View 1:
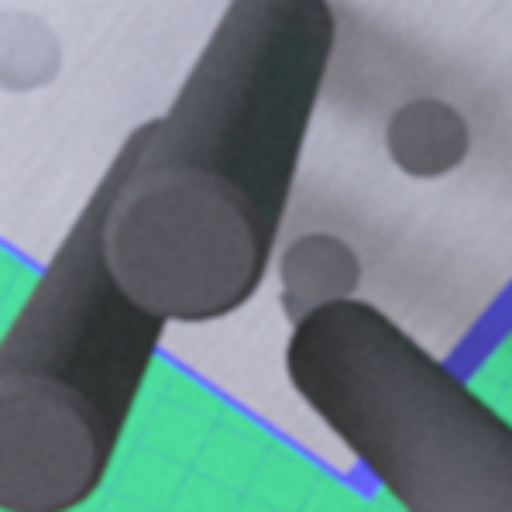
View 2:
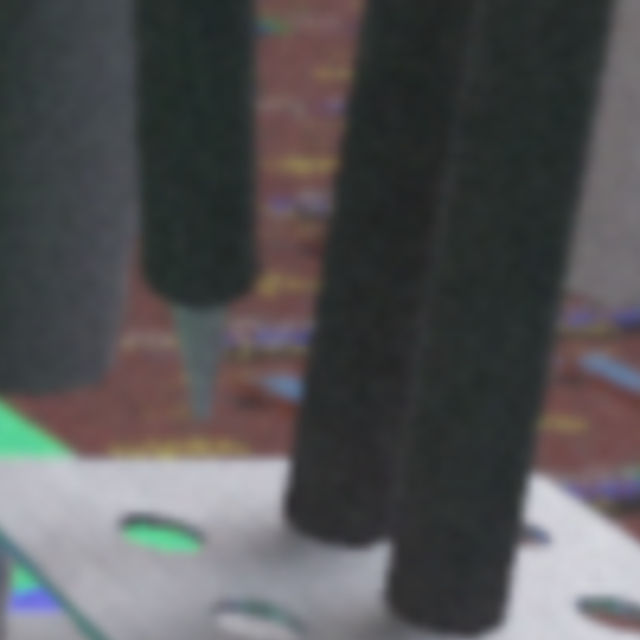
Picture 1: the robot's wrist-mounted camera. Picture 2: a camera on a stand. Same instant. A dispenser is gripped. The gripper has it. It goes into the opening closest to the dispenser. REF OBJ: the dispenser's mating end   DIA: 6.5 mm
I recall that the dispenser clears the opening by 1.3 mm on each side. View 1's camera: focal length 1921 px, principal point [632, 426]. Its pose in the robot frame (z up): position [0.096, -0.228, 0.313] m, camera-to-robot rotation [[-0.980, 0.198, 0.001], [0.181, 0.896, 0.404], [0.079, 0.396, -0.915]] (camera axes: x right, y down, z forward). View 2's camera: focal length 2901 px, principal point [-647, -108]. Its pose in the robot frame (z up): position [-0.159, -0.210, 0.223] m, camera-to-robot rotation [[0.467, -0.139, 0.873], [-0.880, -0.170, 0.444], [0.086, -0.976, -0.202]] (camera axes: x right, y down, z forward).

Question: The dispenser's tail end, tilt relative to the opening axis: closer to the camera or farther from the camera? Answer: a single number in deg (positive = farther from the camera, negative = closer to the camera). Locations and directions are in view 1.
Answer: -7
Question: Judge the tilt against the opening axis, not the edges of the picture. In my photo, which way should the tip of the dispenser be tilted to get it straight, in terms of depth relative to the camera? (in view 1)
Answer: Toward the camera
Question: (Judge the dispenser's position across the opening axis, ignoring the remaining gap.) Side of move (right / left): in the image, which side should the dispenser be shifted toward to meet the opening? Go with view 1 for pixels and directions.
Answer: Right
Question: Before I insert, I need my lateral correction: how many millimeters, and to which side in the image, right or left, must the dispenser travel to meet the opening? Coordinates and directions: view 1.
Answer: 3 mm, right
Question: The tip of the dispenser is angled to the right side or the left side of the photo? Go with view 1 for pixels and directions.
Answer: It is angled to the left side.
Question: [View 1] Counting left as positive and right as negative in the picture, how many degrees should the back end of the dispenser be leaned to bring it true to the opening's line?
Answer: 21°
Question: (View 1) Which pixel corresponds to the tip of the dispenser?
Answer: [283, 297]
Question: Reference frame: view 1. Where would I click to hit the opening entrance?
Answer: [319, 272]
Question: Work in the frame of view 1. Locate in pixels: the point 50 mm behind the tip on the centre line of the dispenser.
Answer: [464, 473]
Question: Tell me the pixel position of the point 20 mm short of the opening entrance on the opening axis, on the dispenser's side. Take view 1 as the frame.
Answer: [306, 335]
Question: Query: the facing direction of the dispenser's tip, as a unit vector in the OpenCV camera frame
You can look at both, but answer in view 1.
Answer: [-0.45, -0.35, 0.82]
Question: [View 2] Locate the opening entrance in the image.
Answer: [161, 531]
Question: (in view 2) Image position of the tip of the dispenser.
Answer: [201, 419]
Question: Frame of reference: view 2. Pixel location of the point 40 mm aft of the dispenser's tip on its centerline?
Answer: [196, 91]
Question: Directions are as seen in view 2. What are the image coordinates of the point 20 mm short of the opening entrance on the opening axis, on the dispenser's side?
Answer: [190, 344]
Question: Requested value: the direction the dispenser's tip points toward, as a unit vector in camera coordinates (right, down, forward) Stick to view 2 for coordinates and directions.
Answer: [0.15, 0.86, 0.49]
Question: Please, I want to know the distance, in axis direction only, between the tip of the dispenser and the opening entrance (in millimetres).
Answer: 12 mm
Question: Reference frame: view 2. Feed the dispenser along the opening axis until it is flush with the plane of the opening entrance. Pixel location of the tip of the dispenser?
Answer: [185, 527]
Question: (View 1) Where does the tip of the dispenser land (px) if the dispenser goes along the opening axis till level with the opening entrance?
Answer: [292, 262]
